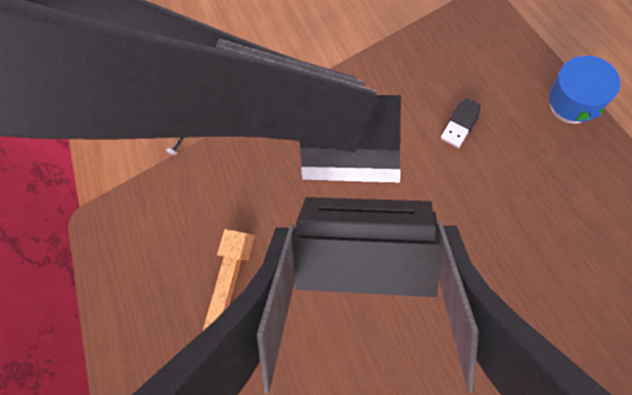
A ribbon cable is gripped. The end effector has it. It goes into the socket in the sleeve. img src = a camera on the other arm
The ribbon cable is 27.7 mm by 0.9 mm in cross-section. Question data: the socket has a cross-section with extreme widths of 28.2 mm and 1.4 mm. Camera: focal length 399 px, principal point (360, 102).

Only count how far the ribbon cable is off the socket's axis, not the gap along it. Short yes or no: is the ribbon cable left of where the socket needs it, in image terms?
Yes
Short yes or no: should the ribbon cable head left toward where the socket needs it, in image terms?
No
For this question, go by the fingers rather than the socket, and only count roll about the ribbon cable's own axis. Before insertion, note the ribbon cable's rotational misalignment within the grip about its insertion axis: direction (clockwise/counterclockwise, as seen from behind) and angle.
Clockwise, 25°
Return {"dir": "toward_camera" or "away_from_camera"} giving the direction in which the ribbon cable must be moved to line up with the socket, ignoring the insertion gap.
{"dir": "away_from_camera"}
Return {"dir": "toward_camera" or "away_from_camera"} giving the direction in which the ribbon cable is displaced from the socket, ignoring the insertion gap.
{"dir": "toward_camera"}
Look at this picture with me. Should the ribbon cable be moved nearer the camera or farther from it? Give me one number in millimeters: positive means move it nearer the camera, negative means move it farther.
-1.2 mm
